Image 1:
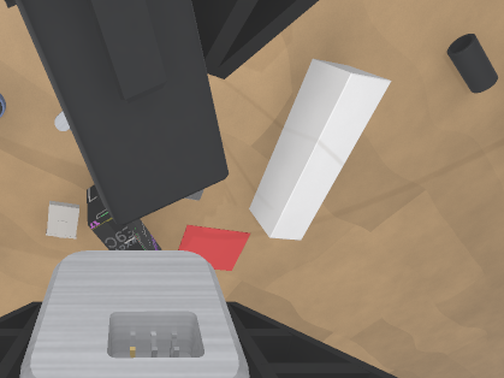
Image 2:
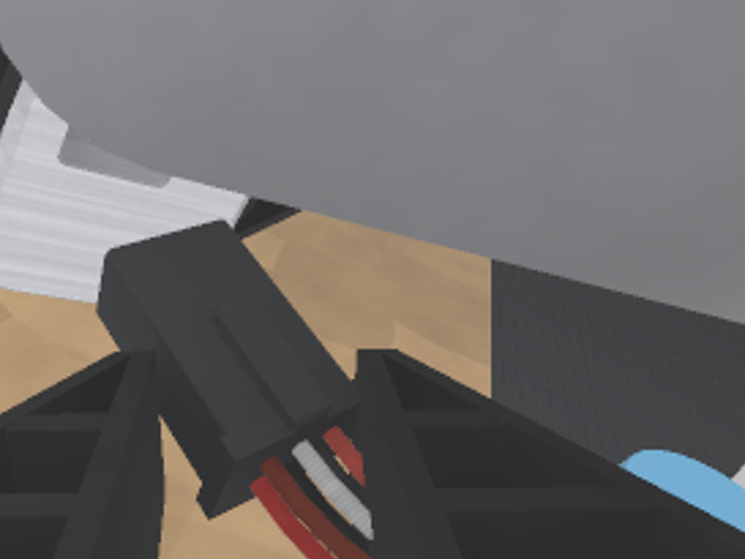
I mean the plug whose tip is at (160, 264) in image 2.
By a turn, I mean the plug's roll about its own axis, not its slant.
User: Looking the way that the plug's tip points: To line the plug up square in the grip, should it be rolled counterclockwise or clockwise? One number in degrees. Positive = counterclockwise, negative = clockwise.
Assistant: 17
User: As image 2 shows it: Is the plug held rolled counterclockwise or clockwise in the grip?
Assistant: Clockwise
